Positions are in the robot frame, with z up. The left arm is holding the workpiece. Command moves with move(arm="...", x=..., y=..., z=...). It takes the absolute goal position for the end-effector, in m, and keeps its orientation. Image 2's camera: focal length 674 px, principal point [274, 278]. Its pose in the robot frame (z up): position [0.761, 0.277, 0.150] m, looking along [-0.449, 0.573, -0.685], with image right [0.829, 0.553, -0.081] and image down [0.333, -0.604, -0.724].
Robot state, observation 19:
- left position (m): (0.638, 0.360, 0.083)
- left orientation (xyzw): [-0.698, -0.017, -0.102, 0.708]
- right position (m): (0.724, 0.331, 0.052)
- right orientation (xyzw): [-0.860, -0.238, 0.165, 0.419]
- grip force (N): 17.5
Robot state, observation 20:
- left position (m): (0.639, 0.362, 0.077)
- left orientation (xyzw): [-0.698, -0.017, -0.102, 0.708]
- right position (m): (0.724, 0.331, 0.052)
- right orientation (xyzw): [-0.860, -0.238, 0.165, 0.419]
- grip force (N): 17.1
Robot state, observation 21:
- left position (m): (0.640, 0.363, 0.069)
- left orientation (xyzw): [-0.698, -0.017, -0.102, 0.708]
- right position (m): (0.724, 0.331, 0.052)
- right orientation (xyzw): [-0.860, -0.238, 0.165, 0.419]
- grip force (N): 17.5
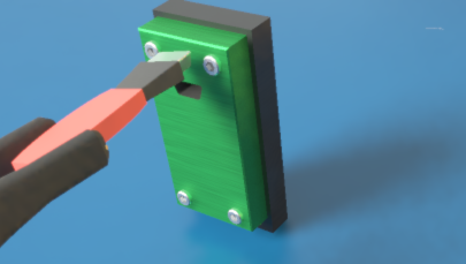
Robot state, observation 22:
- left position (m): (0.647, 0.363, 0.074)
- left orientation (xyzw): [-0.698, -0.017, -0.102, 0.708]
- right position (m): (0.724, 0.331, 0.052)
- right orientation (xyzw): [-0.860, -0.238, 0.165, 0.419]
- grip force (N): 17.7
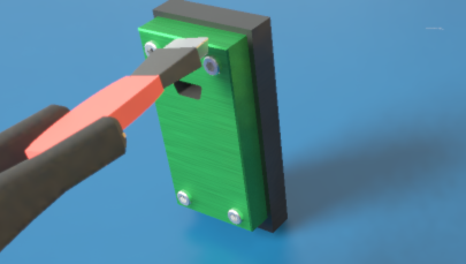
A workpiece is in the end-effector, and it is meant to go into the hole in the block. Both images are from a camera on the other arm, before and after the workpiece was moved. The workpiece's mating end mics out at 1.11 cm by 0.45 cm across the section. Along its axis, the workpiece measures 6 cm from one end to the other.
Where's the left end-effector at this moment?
(0.647, 0.363, 0.074)
